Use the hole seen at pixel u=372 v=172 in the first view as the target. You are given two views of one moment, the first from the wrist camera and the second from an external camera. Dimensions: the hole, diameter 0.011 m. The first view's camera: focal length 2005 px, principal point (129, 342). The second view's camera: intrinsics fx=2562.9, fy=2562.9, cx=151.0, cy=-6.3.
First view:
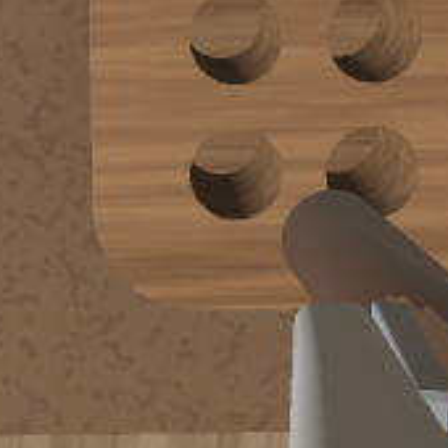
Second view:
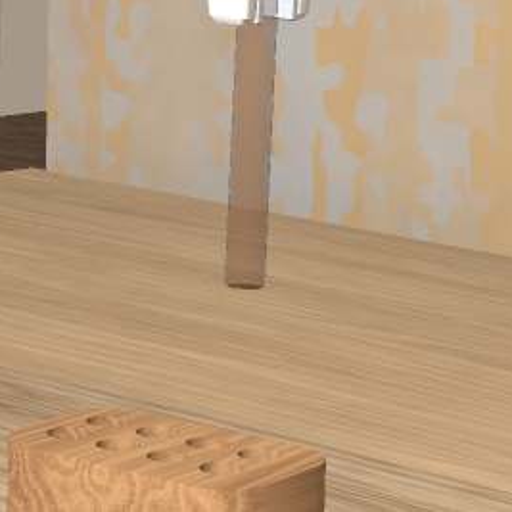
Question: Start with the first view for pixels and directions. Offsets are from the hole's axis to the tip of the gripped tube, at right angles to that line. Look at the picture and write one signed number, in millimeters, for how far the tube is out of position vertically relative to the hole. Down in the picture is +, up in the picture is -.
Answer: +0.7 mm

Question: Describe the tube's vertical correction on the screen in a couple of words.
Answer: Move it up

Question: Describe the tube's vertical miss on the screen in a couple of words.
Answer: Too far down

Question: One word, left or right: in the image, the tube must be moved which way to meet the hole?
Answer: right

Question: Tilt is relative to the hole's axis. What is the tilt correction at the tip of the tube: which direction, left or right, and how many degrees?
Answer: Right, 3°
